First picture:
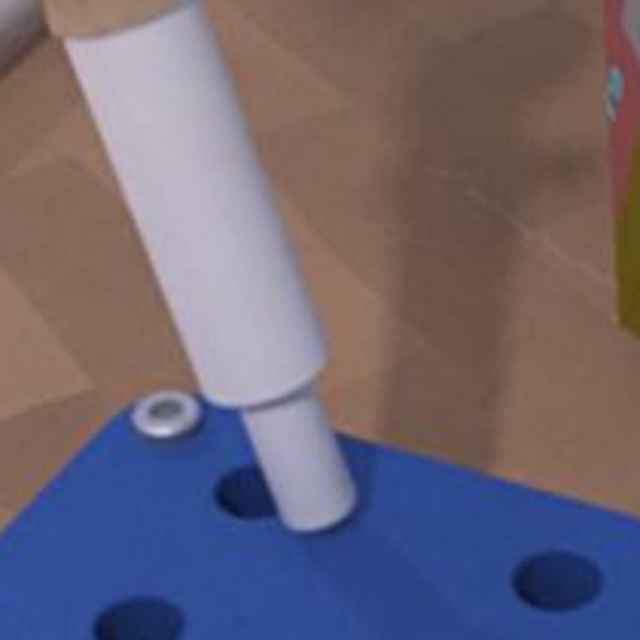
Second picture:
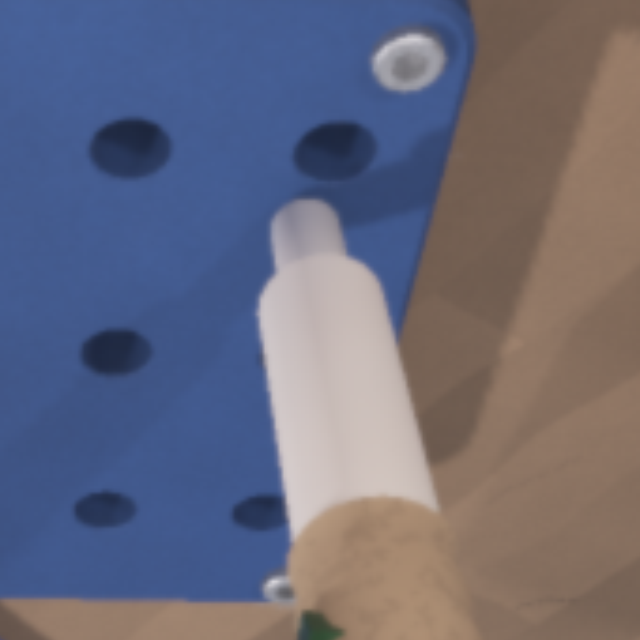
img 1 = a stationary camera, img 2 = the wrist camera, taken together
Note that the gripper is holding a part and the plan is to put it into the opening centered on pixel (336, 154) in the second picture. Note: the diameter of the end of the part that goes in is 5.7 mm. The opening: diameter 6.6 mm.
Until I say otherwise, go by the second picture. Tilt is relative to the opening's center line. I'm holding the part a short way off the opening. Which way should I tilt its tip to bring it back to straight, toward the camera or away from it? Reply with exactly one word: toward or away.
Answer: toward
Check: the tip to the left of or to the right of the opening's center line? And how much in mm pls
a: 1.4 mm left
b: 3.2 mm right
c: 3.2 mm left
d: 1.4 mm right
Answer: c
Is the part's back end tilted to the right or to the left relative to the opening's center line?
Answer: Right
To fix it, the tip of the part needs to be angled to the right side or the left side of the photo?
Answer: It needs to be angled to the right side.
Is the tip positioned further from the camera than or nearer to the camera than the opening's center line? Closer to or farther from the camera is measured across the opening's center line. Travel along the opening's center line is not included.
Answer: Further
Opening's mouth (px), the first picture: (257, 489)
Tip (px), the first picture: (319, 508)
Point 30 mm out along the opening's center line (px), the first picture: (217, 157)
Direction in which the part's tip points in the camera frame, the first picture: [0.30, 0.86, 0.41]
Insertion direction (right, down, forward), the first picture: [0.07, 0.84, 0.54]
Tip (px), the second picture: (304, 227)
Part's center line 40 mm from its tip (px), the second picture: (367, 534)
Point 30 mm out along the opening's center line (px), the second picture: (374, 445)
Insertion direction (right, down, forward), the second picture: [0.02, -0.80, 0.60]
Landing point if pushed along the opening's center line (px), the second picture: (302, 212)
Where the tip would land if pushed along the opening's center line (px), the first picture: (321, 526)
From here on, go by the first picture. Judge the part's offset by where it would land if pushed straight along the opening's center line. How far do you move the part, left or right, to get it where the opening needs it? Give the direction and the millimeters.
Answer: 4.5 mm left
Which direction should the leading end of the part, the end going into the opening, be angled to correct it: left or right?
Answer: left
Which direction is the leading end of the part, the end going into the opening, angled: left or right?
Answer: right
